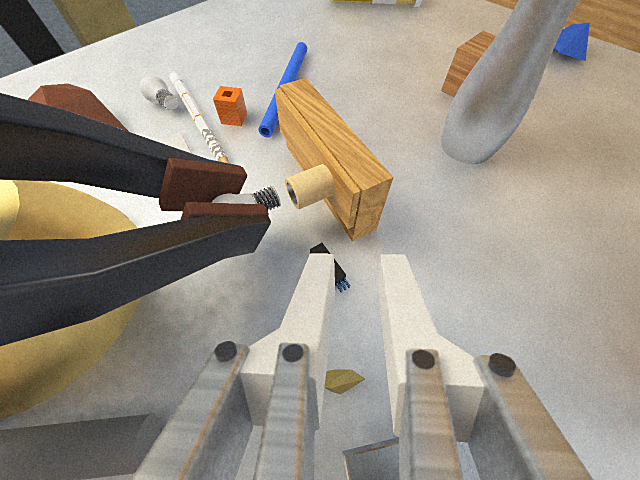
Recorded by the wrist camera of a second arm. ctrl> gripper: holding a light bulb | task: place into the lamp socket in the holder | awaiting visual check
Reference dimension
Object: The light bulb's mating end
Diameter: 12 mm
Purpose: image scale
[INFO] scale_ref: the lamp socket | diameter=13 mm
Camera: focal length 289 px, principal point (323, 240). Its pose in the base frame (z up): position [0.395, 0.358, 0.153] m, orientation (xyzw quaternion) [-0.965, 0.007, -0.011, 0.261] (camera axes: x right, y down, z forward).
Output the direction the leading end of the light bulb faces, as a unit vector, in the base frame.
[0.89, 0.46, 0.00]
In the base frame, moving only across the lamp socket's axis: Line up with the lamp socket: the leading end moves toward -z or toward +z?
-z
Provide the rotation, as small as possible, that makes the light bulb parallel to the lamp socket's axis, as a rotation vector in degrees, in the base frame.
[0, 0, 0]
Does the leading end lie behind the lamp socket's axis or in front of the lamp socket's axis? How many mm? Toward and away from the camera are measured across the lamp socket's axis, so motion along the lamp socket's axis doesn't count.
Can't tell exactly from this view: probably between 11.0 mm in front and 0.0 mm. I'd look again from closer, or from another side.
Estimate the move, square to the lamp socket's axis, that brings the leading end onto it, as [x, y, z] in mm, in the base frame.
[0.1, -0.1, -3.5]
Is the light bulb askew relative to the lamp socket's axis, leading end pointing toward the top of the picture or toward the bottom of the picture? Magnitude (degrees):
0 deg
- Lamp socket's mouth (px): (292, 194)
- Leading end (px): (276, 195)
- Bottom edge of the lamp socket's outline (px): (296, 205)
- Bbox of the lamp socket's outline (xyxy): [286, 182, 297, 205]
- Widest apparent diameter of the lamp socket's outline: 25 px
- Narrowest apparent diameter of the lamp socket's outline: 5 px
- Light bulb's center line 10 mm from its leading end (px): (258, 203)
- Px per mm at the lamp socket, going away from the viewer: 0.4
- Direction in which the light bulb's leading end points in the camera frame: [0.88, -0.41, 0.26]
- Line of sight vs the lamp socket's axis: 77 deg
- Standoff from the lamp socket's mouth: 8.5 mm
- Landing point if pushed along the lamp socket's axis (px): (291, 189)
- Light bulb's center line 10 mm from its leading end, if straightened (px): (258, 203)
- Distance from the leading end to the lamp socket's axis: 3.5 mm
